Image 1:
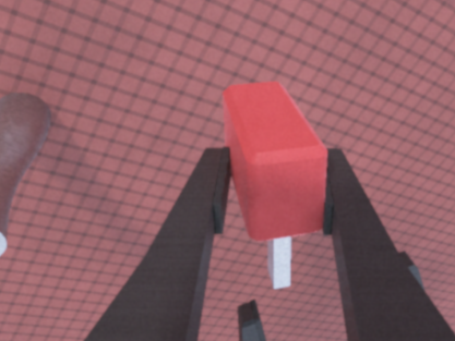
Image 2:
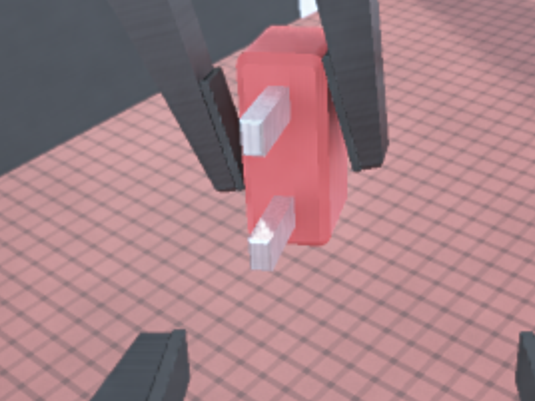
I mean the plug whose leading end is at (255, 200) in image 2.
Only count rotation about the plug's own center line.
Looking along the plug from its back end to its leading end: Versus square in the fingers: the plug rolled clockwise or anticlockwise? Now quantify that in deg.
14° anticlockwise
